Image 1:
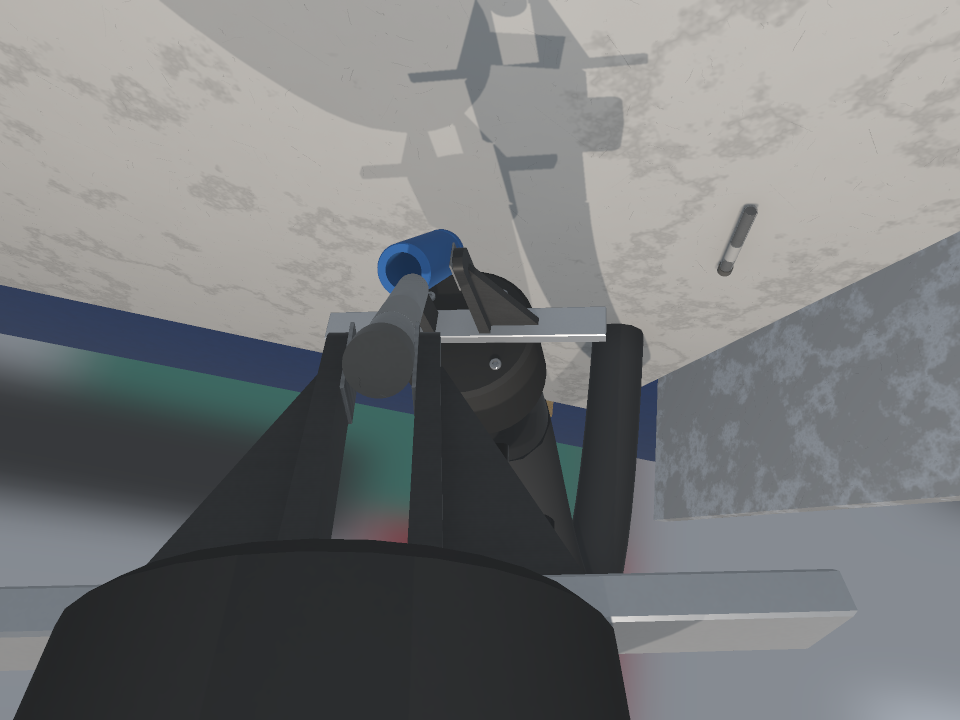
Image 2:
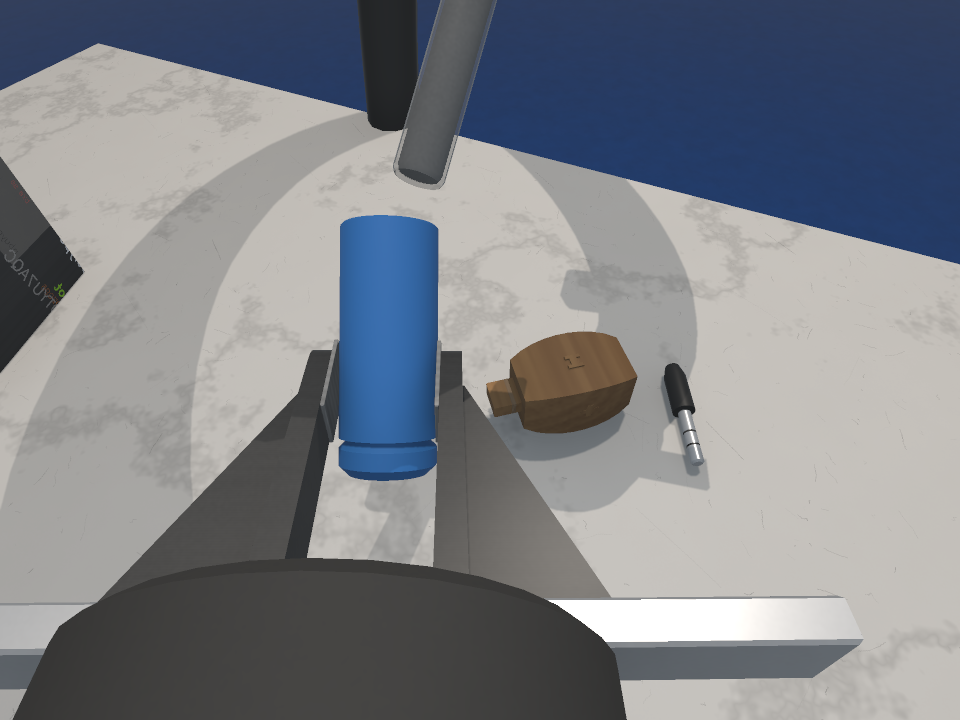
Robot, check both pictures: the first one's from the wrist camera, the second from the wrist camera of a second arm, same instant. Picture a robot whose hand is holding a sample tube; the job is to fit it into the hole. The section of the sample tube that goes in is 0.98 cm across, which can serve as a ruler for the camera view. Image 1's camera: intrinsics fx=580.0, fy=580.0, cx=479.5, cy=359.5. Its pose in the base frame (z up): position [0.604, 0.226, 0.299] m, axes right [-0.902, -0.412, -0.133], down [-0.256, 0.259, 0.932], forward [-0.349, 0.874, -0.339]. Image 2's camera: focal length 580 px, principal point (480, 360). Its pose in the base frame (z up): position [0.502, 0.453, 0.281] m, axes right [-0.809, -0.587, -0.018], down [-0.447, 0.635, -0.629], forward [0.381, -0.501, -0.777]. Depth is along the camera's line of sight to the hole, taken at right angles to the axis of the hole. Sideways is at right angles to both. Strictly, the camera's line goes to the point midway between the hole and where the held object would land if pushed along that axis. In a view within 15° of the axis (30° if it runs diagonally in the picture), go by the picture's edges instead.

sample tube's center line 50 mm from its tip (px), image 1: (398, 321)
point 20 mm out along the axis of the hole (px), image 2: (390, 120)
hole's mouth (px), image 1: (403, 271)
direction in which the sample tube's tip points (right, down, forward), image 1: [-0.04, -0.26, 0.96]
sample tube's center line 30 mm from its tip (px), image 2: (462, 24)
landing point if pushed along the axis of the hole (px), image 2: (417, 221)
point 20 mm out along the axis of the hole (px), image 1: (380, 282)
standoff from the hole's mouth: 7.6 mm
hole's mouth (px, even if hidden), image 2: (390, 226)

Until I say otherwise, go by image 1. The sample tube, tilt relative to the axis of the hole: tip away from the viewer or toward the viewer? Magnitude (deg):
away, 14.7 degrees
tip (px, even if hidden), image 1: (413, 289)
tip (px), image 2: (417, 179)

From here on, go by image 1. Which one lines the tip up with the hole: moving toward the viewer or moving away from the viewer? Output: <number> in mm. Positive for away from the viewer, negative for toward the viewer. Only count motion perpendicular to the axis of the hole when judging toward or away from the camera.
3.1
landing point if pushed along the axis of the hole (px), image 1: (420, 284)
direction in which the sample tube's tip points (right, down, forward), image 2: [-0.27, 0.96, -0.04]
